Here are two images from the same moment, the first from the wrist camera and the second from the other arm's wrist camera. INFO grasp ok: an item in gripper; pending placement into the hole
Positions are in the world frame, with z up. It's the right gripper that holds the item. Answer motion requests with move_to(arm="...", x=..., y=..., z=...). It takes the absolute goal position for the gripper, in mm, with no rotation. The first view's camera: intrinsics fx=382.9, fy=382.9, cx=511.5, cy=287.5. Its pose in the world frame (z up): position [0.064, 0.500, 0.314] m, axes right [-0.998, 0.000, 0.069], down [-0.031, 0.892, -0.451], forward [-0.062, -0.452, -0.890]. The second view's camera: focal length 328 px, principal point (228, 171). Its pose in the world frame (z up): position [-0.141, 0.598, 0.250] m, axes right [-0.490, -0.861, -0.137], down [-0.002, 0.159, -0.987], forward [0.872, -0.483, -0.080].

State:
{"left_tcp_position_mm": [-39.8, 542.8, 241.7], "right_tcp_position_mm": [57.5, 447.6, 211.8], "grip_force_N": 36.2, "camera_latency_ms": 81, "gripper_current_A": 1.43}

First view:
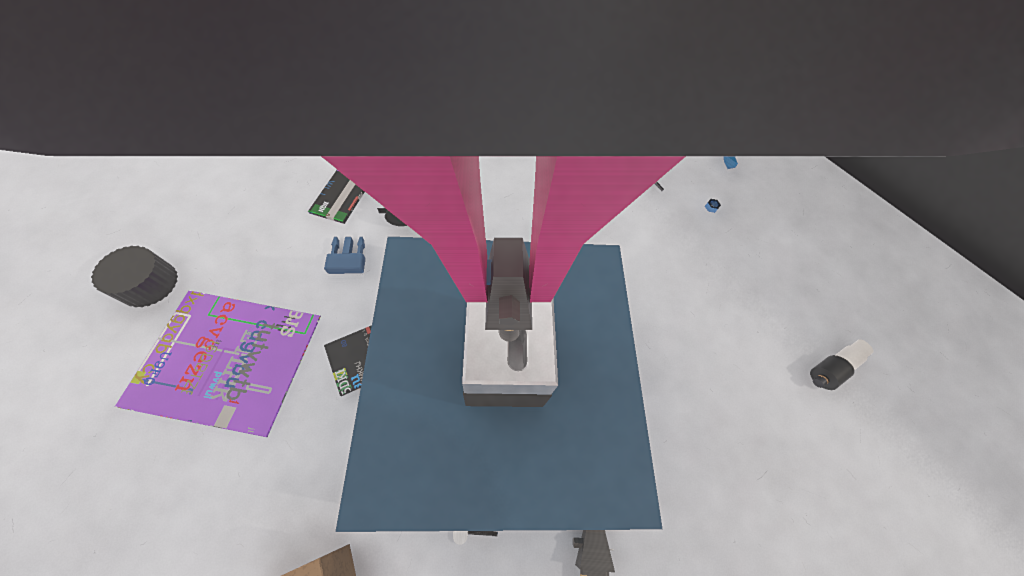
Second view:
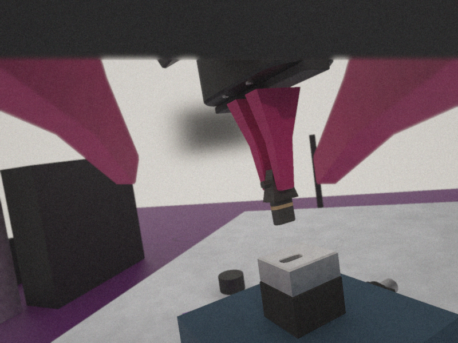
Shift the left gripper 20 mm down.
move_to(arm="left", x=-39.8, y=542.8, z=221.7)
